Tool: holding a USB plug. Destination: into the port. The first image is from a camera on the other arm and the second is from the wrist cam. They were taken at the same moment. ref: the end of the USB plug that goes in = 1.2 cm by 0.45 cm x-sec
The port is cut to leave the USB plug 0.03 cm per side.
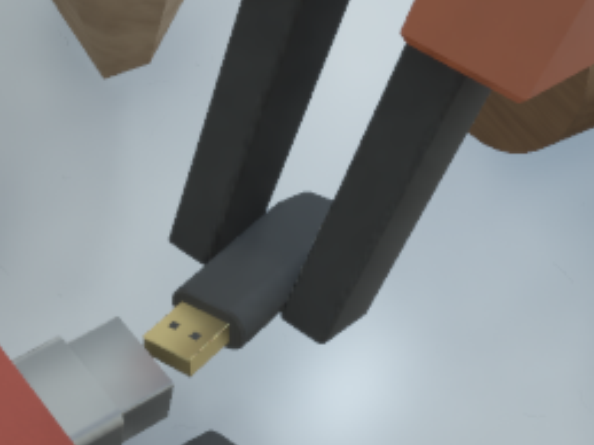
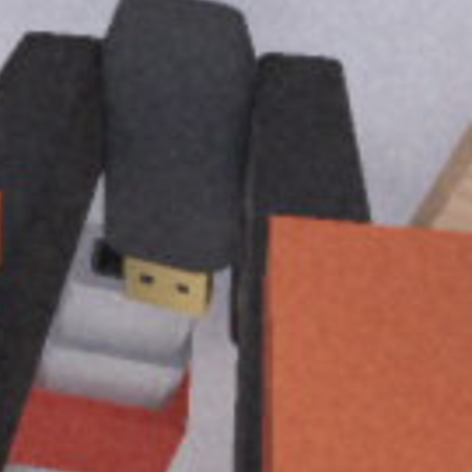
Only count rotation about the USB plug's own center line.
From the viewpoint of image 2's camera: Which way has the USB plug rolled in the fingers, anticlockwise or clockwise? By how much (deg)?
12° clockwise
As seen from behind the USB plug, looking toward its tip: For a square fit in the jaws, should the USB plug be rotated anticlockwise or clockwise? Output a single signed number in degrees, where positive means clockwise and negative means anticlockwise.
-12
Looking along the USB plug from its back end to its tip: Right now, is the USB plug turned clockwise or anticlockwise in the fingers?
clockwise
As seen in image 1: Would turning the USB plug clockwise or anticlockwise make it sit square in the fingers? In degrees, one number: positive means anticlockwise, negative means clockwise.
-12
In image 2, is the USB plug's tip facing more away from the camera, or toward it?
away
